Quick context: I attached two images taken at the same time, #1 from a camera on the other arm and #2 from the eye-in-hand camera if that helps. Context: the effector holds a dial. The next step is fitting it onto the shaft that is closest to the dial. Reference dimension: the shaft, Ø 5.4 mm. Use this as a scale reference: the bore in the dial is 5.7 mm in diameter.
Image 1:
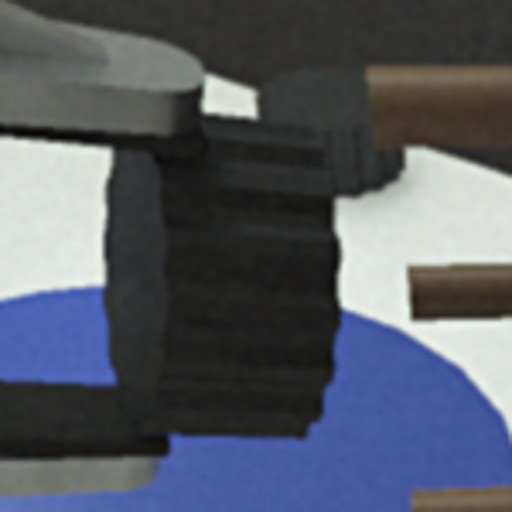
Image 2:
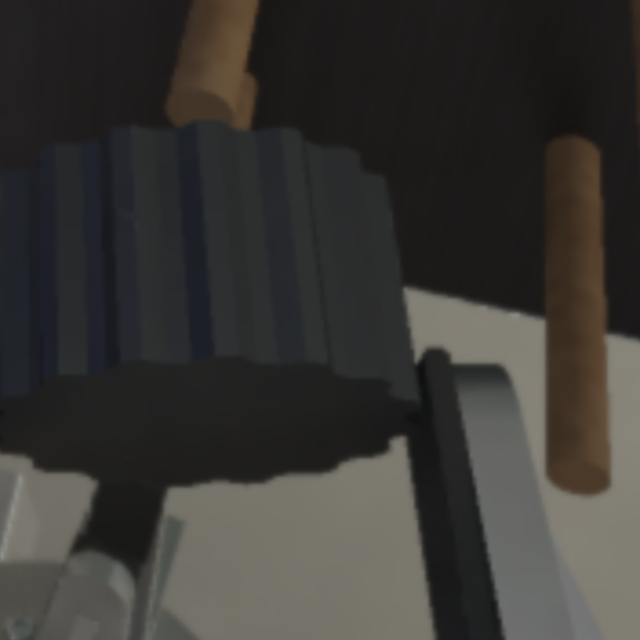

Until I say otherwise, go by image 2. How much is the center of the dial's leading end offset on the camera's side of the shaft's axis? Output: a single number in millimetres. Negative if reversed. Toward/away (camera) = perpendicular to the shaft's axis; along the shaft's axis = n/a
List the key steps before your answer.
Image 2: leading end at (184, 210), shaft at (199, 113)
Image 1: leading end at (297, 284), shaft at (408, 293)
Let g be the gap along the axis, d the offset away from image 2's camera, and s the offset to the right in image 2
s ≈ 0.5 mm
In image 2 it looks 7.0 mm out along the axis: 0.75 g + 0.66 d = 7.0
In image 1 it looks 10.4 mm out along the axis: 1.0 g + 0.03 d + 0.02 s = 10.4
Solving: g = 10.4 mm, d = -1.2 mm
So: +1.2
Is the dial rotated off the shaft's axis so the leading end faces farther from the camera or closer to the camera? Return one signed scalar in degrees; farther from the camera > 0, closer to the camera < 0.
-14
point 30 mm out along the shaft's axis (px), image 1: (84, 301)
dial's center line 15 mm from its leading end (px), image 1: (134, 272)
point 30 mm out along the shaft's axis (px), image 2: (119, 463)
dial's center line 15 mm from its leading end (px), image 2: (199, 425)
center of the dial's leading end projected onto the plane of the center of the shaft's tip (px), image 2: (208, 104)
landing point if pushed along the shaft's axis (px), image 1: (408, 281)
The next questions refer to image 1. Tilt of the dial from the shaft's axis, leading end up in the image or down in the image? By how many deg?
down, 5°
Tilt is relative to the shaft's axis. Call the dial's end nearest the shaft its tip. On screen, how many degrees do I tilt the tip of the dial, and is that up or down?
5°, up
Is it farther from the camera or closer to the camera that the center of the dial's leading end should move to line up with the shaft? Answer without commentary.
closer
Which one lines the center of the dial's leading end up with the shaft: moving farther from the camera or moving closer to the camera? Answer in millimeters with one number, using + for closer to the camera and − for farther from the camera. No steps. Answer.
+0.7
